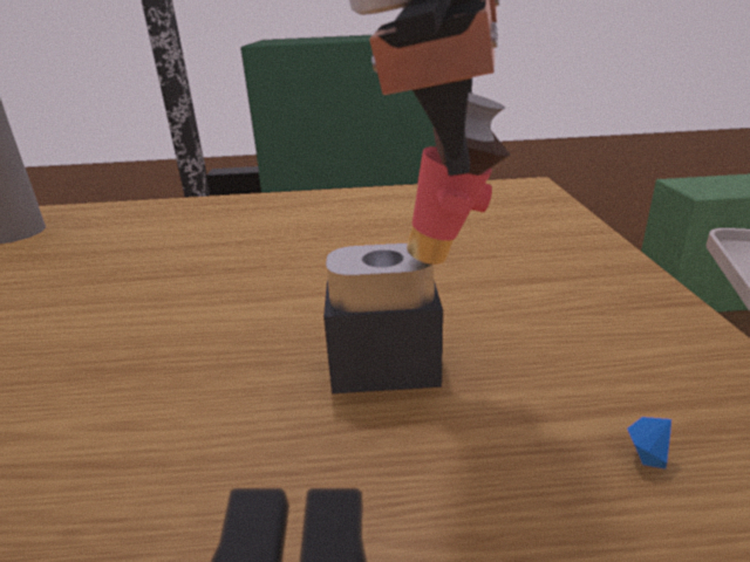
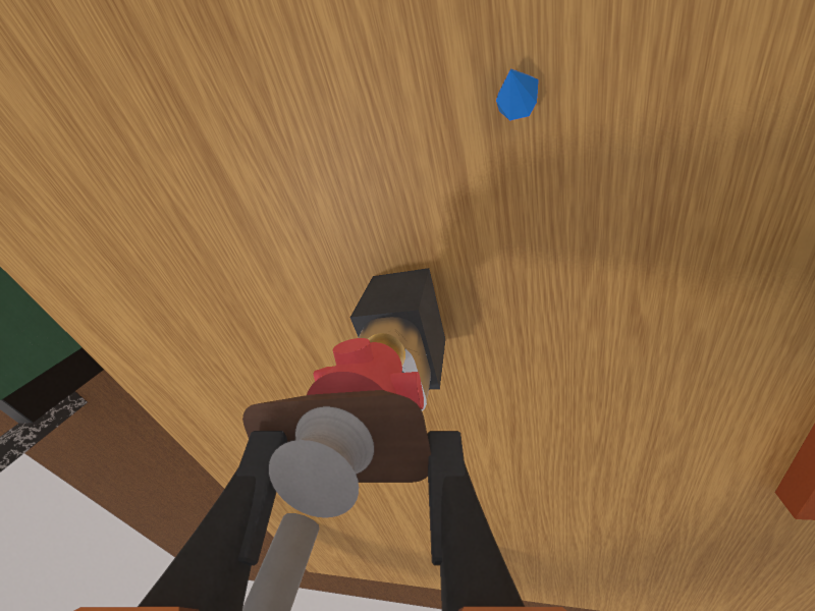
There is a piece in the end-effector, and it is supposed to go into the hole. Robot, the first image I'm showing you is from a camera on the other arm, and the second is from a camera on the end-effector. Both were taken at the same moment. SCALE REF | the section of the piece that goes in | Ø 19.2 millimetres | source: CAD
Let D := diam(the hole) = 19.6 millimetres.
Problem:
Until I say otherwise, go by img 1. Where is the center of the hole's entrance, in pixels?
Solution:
(382, 258)
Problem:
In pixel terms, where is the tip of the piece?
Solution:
(426, 253)
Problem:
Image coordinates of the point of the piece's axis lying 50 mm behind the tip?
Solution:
(461, 148)
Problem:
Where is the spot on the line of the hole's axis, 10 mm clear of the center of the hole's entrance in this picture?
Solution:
(381, 238)
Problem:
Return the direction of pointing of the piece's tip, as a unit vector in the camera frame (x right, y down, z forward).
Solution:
[-0.25, 0.83, 0.49]
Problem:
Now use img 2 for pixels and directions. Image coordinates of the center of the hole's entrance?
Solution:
(389, 380)
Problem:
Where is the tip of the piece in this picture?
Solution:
(384, 352)
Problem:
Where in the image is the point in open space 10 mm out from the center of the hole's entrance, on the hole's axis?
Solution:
(384, 396)
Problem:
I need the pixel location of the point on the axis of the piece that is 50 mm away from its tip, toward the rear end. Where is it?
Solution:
(343, 425)
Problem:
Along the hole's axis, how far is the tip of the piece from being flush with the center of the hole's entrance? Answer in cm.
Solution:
0.28 cm
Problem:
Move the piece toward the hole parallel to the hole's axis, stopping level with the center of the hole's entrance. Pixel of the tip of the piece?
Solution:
(385, 348)
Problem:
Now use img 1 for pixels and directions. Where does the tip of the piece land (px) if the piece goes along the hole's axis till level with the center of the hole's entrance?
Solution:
(425, 259)
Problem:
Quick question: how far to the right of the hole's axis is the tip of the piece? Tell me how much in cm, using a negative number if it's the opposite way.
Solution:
1.98
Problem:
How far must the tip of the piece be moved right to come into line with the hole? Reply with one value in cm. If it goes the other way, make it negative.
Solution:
-1.98
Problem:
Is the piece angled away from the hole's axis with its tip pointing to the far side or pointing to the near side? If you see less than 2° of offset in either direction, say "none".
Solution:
far side
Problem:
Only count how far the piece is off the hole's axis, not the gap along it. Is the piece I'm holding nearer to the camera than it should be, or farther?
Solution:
It's nearer than it should be.
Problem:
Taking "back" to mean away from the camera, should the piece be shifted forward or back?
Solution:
back
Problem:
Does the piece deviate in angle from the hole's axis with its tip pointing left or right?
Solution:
left
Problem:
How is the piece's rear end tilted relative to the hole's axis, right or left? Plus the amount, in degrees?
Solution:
right, 17°
